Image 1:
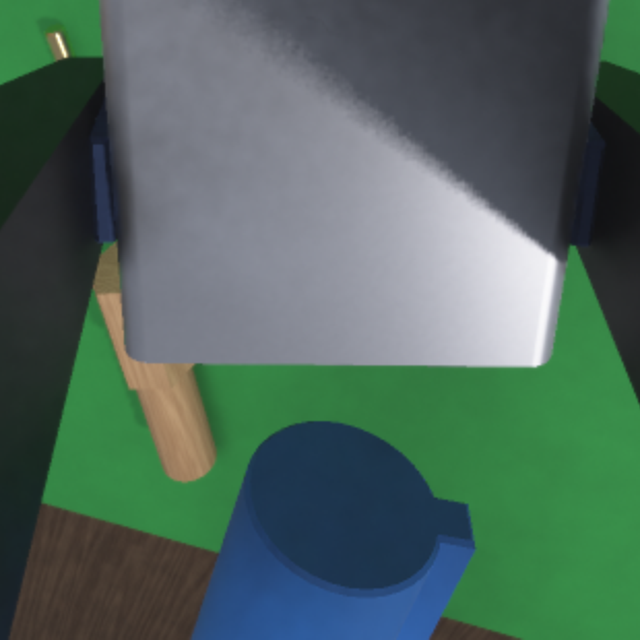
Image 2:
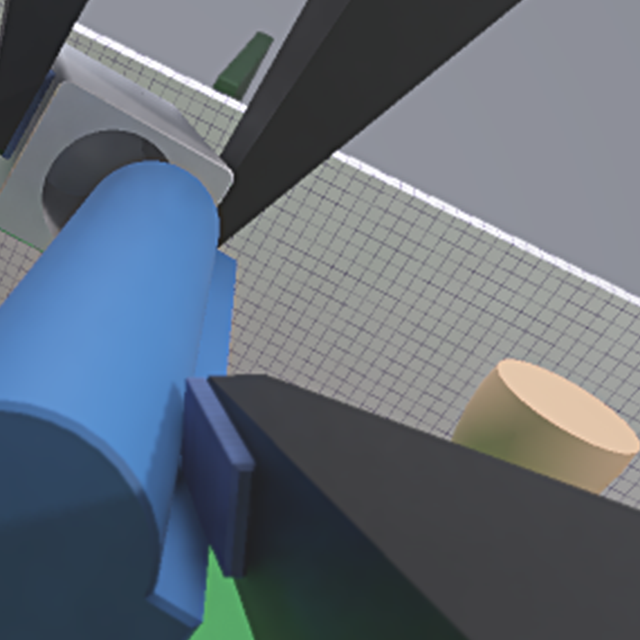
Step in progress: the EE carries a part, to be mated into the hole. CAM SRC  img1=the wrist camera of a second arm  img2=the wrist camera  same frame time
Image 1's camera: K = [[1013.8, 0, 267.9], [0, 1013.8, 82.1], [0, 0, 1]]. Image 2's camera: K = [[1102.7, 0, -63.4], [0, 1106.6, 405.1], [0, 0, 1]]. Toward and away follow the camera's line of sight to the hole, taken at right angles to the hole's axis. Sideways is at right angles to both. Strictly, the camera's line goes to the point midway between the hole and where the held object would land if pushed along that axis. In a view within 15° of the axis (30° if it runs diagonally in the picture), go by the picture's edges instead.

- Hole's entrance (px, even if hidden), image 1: [330, 261]
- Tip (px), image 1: [344, 498]
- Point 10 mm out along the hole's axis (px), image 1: [327, 338]
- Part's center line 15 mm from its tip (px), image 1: [311, 580]
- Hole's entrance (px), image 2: [109, 198]
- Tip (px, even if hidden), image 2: [149, 229]
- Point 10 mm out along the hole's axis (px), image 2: [114, 211]
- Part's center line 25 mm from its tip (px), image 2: [133, 264]
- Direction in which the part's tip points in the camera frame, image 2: [0.27, -0.35, 0.90]
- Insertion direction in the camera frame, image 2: [0.05, -0.42, 0.91]
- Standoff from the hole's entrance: 30 mm
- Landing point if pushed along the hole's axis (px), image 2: [129, 187]
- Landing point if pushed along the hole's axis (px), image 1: [356, 284]

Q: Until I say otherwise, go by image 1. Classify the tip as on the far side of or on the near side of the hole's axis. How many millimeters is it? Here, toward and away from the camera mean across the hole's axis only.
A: 3 mm to the near side

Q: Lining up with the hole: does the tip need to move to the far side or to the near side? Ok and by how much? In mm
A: 3 mm to the far side

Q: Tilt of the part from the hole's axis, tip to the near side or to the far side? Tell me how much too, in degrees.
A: 2° to the near side

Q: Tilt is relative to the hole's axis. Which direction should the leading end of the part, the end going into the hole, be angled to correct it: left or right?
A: left

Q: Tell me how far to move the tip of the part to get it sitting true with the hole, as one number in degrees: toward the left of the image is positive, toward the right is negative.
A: 13°

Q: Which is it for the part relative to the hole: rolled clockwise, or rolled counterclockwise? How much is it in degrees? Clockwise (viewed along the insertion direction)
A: 1° counterclockwise

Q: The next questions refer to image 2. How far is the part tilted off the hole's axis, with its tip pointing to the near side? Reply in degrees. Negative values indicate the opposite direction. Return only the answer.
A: -9

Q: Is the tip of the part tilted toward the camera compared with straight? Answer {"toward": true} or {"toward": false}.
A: {"toward": false}
